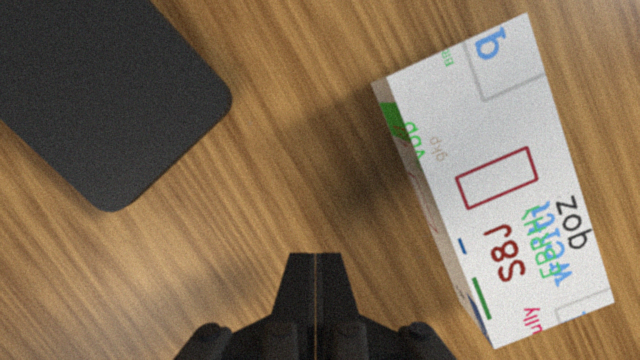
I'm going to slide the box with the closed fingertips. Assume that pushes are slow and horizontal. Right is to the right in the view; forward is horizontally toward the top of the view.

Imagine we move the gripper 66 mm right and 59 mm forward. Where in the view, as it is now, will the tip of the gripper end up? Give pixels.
[527, 93]

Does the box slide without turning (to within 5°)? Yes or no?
No
